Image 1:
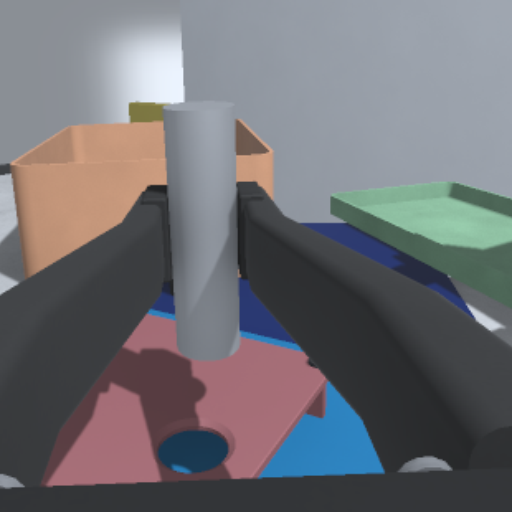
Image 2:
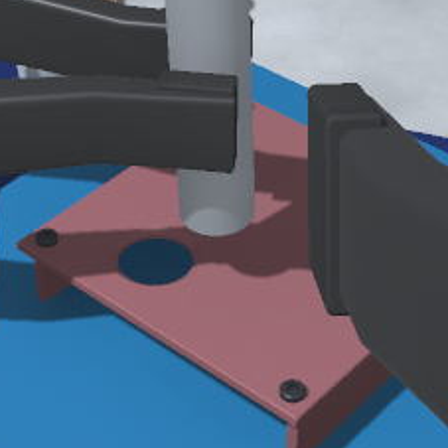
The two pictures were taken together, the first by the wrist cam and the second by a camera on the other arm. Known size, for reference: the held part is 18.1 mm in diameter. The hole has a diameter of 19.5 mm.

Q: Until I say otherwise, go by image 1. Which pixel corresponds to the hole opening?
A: [192, 443]

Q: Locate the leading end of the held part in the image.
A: [208, 343]

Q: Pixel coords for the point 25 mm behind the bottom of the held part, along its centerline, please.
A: [205, 263]

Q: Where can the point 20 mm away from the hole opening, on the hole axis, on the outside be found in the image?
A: [189, 377]

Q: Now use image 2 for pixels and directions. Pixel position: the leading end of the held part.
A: [217, 211]

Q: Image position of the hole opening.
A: [155, 255]

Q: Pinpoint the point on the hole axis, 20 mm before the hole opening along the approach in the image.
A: [154, 194]

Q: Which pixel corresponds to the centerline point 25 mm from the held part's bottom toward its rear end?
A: [213, 126]

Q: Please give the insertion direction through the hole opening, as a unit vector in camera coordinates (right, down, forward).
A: [0.02, 0.79, 0.61]

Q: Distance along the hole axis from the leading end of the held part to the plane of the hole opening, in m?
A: 0.0209 m

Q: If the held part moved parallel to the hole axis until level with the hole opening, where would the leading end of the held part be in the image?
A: [216, 276]

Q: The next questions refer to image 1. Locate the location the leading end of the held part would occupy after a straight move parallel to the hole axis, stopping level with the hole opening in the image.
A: [211, 407]

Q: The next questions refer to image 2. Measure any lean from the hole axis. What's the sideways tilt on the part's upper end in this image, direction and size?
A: Left, 3°

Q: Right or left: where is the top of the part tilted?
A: left

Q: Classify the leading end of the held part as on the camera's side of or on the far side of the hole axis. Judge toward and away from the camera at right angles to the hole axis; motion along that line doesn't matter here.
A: camera's side

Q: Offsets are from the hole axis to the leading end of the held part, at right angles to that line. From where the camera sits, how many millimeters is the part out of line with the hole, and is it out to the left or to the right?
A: 15.3 mm, to the right

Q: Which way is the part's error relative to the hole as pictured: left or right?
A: Right
